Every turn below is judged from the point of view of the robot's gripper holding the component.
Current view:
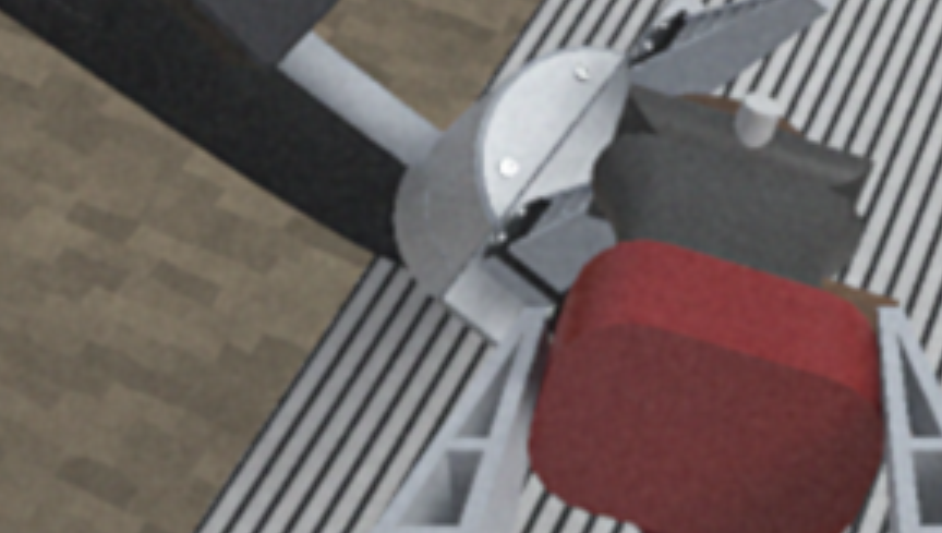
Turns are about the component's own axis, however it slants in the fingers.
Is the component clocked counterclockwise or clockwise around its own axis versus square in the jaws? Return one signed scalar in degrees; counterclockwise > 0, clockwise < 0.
-20
